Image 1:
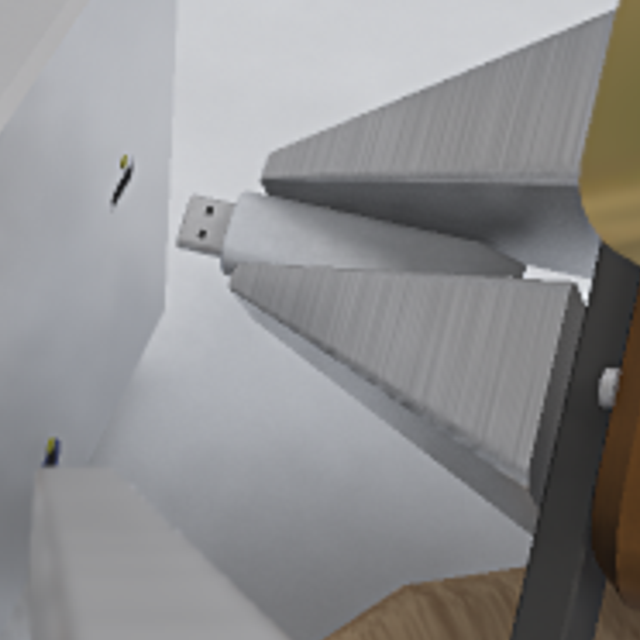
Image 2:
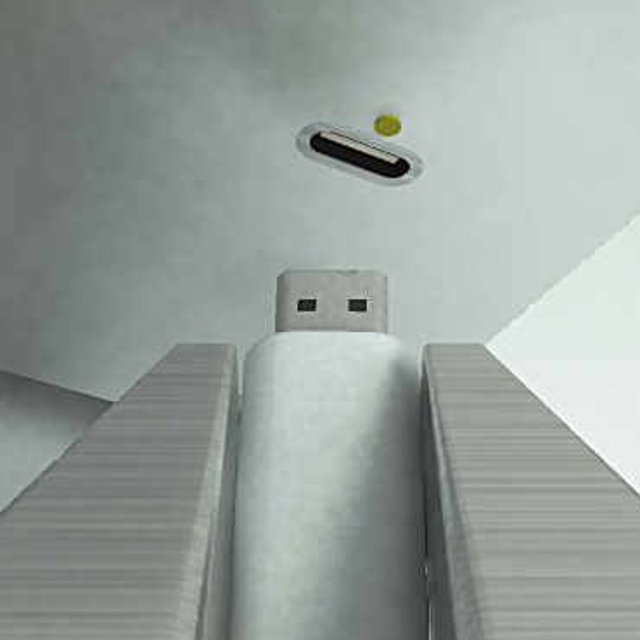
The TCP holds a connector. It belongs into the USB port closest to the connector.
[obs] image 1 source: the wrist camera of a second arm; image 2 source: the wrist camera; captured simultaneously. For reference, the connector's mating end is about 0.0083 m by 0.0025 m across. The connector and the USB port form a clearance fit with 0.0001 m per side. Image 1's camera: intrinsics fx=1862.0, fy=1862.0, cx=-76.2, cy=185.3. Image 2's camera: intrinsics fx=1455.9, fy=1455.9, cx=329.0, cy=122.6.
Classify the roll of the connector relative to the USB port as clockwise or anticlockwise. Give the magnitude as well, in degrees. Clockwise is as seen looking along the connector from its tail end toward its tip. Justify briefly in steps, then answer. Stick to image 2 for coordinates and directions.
Across its tip, its midline runs from (277, 277) to (387, 278)
Matched to the USB port, that would run from (284, 261) to (379, 293)
So it's rolled about 29° anticlockwise
So: anticlockwise, 29°
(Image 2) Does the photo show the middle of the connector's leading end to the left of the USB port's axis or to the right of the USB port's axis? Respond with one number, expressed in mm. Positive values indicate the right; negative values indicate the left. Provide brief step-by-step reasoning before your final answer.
Tip at (332, 277), USB port at (360, 154)
Gap along the axis ≈ 9.4 mm
Pushed straight in, it lands at (334, 180)
Its miss has a component of 25.4 px to the left
Scale that way ≈ 12.81 px/mm
Offset = 25.4 / 12.81 = 2.0 mm
So: -2.0
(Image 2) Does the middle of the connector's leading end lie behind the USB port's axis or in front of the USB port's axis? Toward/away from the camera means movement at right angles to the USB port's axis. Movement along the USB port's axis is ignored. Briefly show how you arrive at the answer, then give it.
Image 2: tip at (332, 277), USB port at (360, 154)
Image 1: tip at (184, 220), USB port at (122, 184)
Let g be the gap along the axis, d the offset away from image 2's camera, and s the offset to the right in image 2
s ≈ -2.0 mm
In image 2 it looks 9.2 mm out along the axis: 0.76 g + 0.65 d + 0.01 s = 9.2
In image 1 it looks 9.7 mm out along the axis: 0.97 g + 0.24 d + 0.09 s = 9.7
Solving: g = 9.4 mm, d = 3.2 mm
So: behind
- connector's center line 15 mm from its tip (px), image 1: (288, 244)
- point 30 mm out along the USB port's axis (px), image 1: (330, 233)
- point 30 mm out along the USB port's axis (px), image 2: (359, 514)
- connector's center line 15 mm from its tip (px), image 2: (330, 459)
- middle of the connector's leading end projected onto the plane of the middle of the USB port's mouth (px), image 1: (121, 205)
